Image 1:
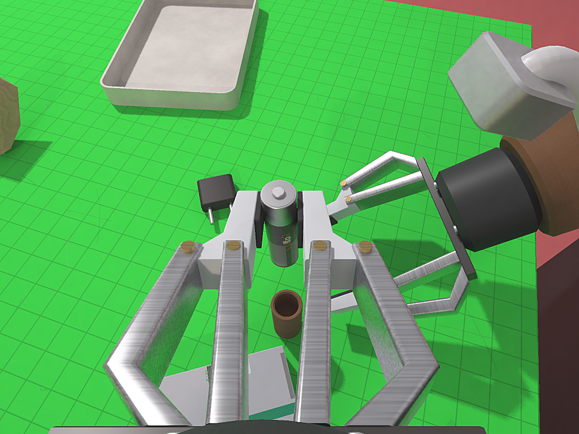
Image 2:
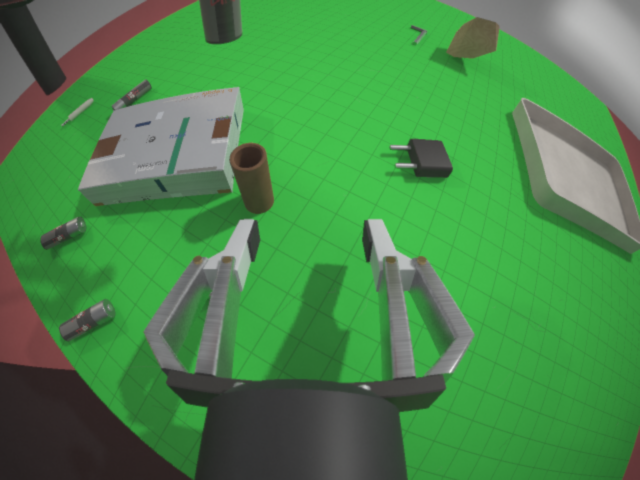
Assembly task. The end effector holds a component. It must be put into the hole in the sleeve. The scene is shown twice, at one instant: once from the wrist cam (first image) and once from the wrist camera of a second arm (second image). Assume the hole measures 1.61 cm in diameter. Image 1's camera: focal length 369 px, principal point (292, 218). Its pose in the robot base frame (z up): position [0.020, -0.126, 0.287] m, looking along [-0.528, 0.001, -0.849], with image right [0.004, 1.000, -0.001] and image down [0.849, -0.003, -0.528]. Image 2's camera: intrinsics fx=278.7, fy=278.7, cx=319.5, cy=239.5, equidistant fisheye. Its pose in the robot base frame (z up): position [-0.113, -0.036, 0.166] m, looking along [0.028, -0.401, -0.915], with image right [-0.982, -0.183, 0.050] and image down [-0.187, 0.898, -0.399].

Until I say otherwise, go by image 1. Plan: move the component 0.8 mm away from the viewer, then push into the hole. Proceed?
No. That move goes the wrong way. Tilt the component's back end 2° toward the viewer, pivoting on its tip. Move the component 0.8 mm toward the viewer. Then push it straight in.
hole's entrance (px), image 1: (286, 304)
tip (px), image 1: (284, 254)
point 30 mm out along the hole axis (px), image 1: (285, 287)
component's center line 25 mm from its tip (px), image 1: (281, 228)
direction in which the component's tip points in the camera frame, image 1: [0.03, 0.56, 0.83]
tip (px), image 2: (223, 37)
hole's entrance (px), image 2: (247, 155)
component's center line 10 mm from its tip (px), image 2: (221, 14)
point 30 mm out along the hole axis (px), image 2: (238, 116)
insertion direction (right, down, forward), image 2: [-0.05, 0.40, 0.92]
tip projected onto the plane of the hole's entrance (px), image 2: (249, 156)
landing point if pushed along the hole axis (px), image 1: (286, 303)
